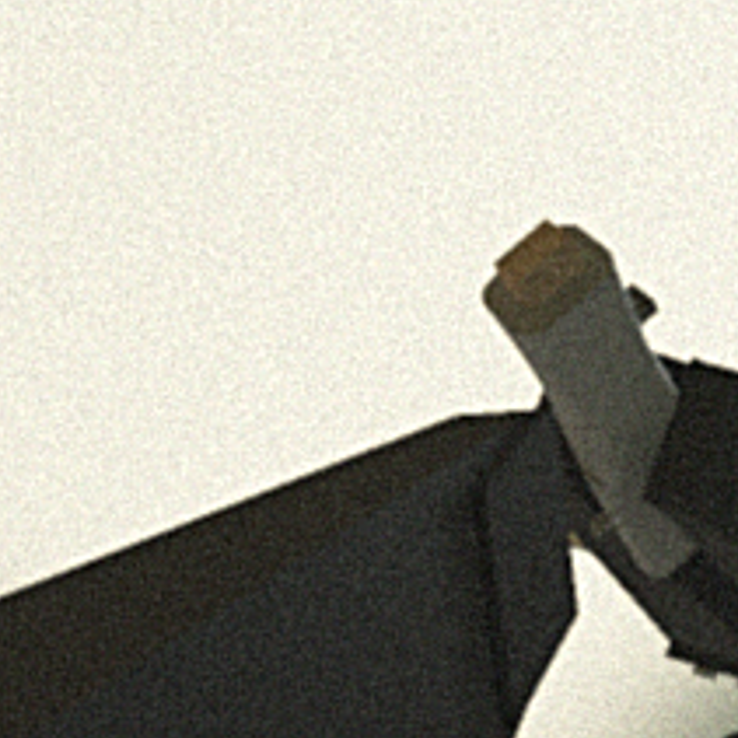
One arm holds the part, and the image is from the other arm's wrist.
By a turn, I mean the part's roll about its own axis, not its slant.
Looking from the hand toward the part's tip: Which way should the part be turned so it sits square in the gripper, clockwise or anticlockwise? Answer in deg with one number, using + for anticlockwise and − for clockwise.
-22
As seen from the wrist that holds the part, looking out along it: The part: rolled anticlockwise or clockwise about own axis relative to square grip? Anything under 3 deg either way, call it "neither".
anticlockwise
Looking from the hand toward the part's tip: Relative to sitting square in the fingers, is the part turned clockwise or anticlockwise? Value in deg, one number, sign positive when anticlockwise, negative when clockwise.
+22
